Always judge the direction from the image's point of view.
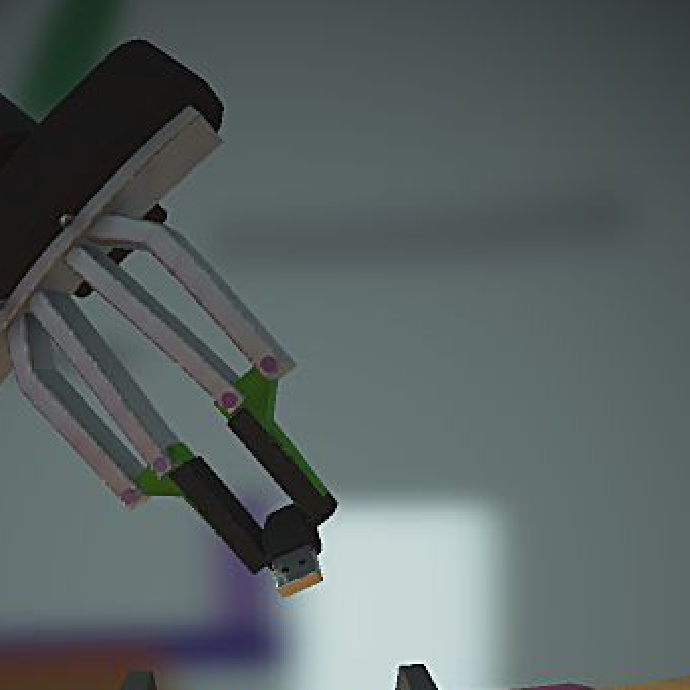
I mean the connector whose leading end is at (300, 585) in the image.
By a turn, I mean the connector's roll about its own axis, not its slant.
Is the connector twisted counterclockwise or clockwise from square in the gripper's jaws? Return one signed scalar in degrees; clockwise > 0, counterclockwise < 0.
14
